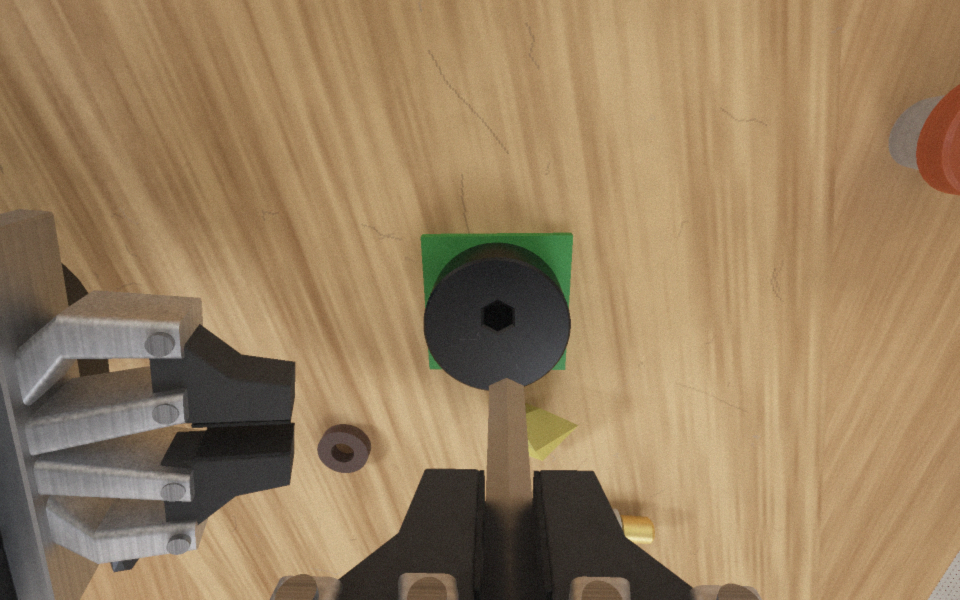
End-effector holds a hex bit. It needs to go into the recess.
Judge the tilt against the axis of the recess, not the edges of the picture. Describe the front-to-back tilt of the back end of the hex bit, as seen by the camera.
Leaning away from the camera
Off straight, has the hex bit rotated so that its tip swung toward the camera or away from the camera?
Toward the camera
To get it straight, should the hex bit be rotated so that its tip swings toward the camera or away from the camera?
Away from the camera
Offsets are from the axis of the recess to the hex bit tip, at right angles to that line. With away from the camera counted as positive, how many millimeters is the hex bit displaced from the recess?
4 mm
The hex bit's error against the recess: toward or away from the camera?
Away
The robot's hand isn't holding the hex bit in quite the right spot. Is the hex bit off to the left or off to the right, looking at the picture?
It's off to the right.
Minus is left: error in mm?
2 mm
